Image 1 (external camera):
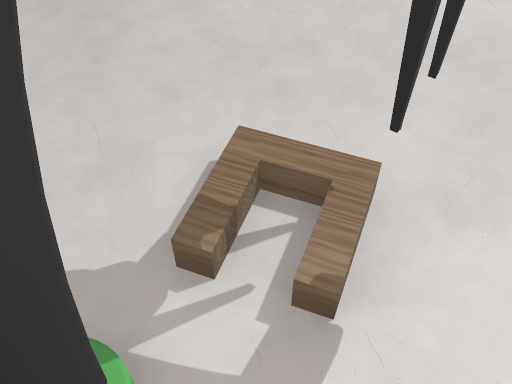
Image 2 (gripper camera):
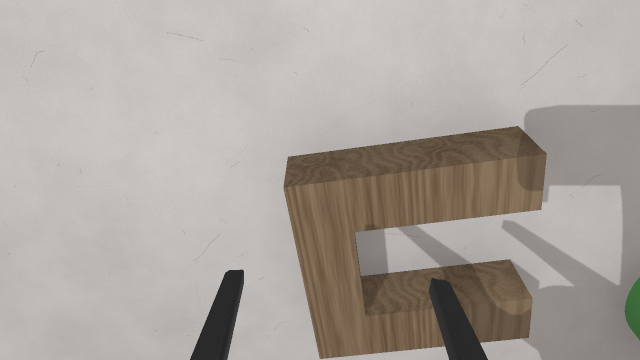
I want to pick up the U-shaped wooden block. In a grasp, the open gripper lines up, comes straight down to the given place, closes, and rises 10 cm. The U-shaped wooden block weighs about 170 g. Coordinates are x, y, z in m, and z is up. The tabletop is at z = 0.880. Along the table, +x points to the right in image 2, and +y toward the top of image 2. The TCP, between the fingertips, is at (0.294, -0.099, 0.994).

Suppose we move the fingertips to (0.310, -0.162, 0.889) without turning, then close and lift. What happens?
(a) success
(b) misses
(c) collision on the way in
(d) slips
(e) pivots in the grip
c
